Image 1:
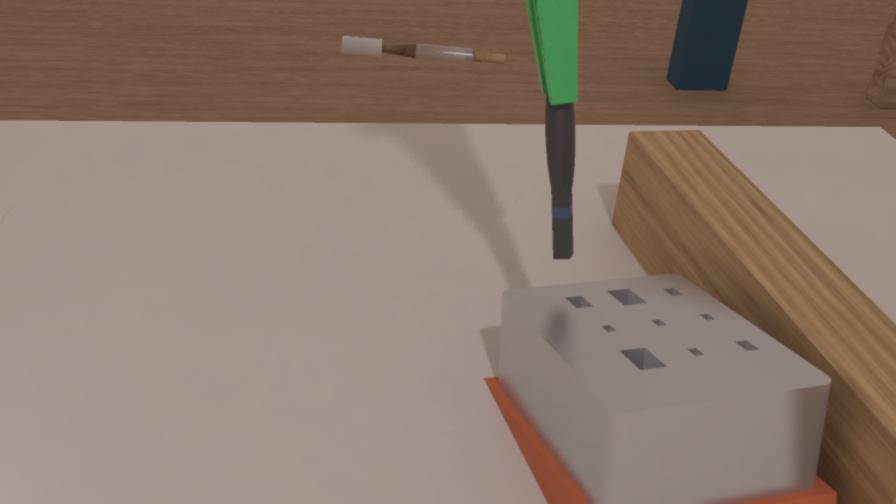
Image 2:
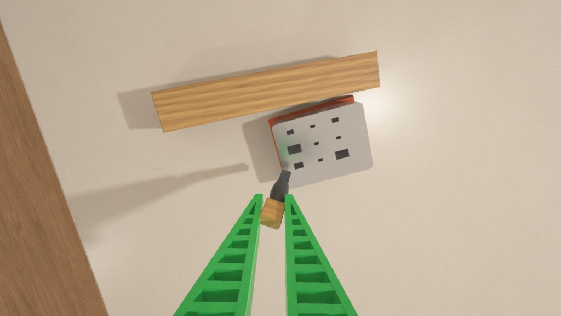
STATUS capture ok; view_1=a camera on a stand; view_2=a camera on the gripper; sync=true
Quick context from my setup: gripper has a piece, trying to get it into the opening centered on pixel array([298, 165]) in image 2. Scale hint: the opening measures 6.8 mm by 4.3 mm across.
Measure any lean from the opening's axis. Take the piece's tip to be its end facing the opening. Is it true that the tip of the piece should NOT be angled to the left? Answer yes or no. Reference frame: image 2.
no
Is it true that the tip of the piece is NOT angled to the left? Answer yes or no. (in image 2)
yes
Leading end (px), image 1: (563, 257)
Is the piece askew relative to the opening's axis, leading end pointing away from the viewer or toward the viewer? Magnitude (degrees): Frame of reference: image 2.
Toward, 0.7°
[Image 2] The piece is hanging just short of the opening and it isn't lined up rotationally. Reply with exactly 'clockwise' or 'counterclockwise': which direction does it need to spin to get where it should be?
counterclockwise
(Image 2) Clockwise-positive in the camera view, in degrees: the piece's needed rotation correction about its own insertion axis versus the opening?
-32.5°
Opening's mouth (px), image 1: (579, 301)
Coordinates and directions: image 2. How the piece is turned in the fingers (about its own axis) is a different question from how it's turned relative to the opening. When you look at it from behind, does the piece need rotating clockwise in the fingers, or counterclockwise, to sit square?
counterclockwise
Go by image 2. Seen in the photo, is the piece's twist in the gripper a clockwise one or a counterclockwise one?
It's a clockwise twist.
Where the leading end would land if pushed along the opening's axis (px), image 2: (285, 169)
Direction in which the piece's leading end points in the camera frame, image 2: [0.15, -0.31, 0.94]
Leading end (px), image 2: (286, 172)
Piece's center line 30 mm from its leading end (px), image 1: (560, 131)
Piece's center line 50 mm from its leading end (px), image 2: (273, 210)
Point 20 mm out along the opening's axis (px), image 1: (584, 220)
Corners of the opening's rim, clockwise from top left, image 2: (293, 164), (302, 161), (304, 167), (294, 169)
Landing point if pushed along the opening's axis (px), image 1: (561, 287)
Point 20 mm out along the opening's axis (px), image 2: (301, 174)
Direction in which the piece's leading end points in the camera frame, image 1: [0.04, 0.99, 0.17]
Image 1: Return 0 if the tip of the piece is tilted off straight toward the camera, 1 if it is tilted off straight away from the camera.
0
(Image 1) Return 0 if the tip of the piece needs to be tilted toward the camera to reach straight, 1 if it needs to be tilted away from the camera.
1
